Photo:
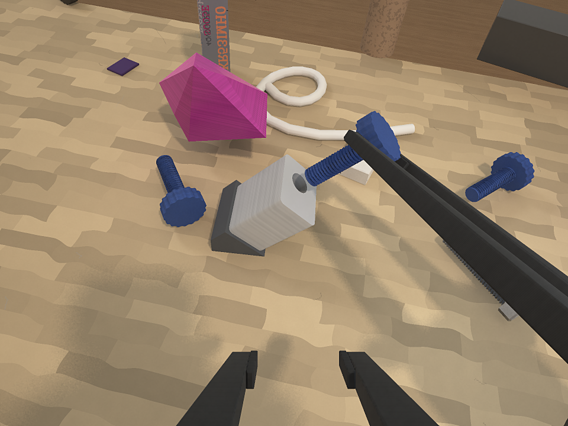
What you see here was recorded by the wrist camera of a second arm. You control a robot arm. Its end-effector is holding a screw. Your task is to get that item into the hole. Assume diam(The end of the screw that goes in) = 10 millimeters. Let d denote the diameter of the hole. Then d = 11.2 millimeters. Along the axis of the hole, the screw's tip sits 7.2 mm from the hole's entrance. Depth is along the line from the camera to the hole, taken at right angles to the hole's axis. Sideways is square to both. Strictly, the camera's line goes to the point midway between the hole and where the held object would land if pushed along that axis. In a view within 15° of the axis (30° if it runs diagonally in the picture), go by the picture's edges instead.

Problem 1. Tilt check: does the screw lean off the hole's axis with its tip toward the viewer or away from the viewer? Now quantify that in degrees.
Toward, 1°
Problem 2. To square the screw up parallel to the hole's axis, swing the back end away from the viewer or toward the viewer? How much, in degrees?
Toward, 1°
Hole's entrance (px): (299, 183)
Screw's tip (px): (310, 177)
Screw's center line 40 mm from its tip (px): (380, 138)
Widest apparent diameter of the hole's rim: 22 px
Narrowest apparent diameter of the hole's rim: 11 px
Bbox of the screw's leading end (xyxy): [304, 169, 316, 186]
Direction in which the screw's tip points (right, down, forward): [-0.73, 0.39, 0.56]
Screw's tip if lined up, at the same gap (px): (310, 176)
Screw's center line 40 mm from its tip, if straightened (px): (379, 138)
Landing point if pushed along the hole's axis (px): (299, 184)
